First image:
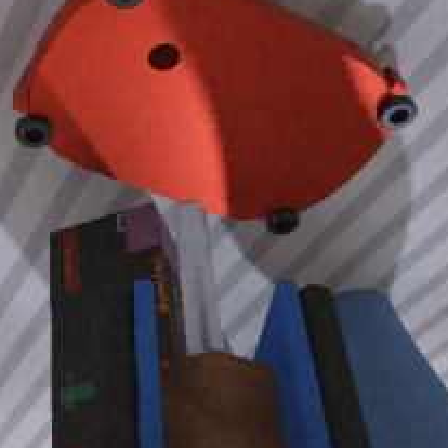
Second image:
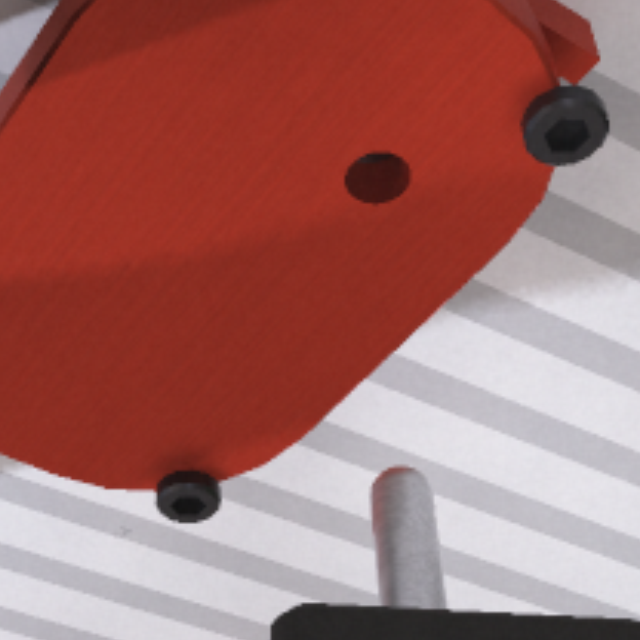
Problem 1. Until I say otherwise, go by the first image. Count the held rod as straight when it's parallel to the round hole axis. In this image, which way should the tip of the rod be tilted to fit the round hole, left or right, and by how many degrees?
Left, 3 degrees
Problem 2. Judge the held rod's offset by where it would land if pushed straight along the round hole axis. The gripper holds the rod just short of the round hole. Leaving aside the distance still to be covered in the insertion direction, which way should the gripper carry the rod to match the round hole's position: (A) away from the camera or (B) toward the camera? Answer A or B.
B
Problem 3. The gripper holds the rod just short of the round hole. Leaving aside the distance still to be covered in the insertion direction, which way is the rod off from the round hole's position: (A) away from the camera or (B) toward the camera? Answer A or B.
A
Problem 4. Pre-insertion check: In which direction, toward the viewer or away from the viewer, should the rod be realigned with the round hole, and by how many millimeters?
Toward the viewer, 1 mm
